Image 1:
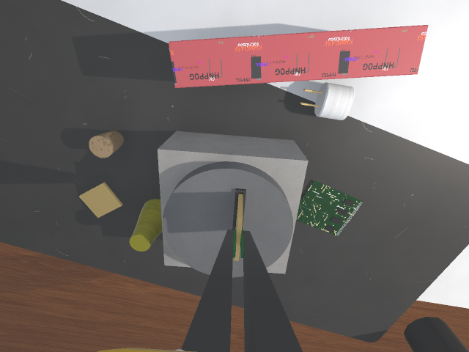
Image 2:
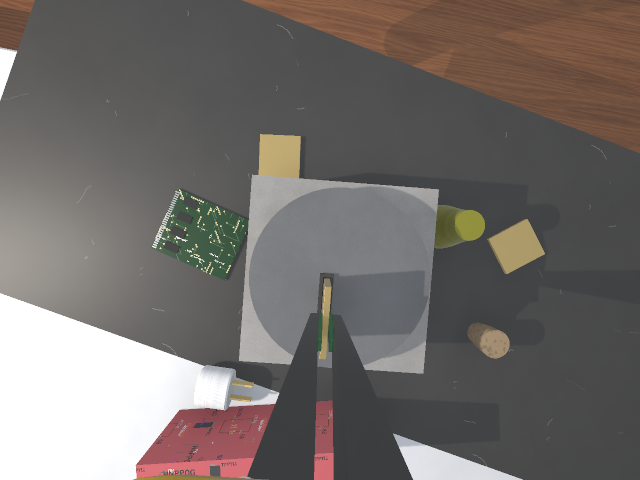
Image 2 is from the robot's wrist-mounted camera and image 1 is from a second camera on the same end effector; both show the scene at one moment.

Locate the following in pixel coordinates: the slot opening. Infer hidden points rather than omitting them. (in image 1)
(238, 212)
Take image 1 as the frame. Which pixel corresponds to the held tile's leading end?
(238, 213)
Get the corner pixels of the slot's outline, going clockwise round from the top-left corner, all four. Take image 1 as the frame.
(238, 192), (243, 192), (239, 231), (234, 231)
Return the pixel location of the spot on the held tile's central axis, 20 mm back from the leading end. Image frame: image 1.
(238, 227)
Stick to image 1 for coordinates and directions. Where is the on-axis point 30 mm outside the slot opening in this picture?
(238, 234)
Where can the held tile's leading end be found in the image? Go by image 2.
(324, 308)
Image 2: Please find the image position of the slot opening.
(324, 308)
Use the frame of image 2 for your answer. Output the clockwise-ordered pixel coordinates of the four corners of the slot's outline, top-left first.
(323, 277), (330, 277), (325, 339), (318, 338)
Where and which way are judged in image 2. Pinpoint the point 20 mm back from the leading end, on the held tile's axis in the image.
(325, 316)
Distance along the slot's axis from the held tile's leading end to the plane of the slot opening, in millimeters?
1 mm
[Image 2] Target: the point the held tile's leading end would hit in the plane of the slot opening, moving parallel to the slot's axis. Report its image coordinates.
(324, 308)
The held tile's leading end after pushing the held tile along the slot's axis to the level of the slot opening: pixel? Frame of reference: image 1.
(238, 212)
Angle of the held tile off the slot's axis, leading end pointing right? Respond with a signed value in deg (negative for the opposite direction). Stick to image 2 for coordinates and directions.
0
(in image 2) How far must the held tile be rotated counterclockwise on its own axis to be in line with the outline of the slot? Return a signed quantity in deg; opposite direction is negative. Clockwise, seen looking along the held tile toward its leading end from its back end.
0
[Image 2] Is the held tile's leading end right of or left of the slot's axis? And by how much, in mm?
0 mm
